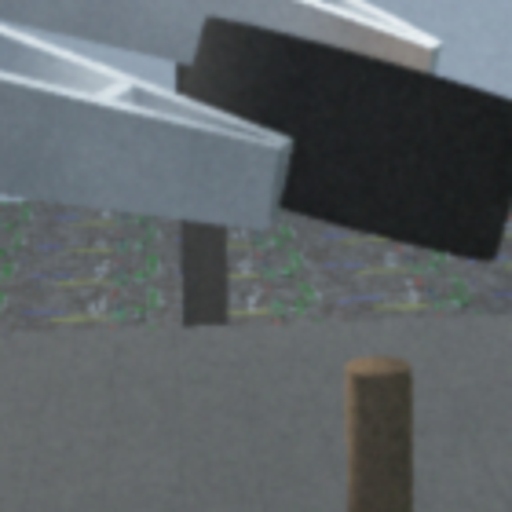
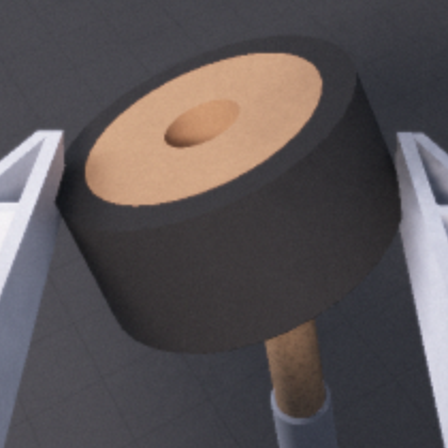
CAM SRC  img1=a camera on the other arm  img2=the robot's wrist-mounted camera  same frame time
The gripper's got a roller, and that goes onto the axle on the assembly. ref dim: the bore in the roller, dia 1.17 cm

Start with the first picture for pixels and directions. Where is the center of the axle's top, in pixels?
[378, 365]
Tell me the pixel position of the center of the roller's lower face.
[328, 214]
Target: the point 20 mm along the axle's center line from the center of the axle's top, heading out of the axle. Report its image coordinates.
[376, 218]
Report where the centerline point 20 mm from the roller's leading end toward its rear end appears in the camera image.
[369, 71]
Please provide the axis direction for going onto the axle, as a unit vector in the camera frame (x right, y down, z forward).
[0.03, 0.99, 0.16]
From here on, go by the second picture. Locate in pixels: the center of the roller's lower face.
[256, 240]
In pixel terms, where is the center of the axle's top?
[282, 284]
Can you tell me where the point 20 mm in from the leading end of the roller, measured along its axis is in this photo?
[204, 128]
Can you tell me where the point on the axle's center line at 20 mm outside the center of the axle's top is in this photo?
[269, 197]
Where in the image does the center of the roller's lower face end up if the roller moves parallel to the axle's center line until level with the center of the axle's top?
[270, 325]
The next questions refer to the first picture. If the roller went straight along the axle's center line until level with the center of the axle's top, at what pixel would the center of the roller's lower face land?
[331, 356]
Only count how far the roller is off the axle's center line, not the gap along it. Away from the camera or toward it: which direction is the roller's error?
Away from the camera.
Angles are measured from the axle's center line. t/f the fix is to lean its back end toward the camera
true
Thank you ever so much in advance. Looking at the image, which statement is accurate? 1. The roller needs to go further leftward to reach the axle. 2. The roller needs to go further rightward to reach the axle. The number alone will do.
2
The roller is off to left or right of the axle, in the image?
Left
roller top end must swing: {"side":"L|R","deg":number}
{"side":"L","deg":17}
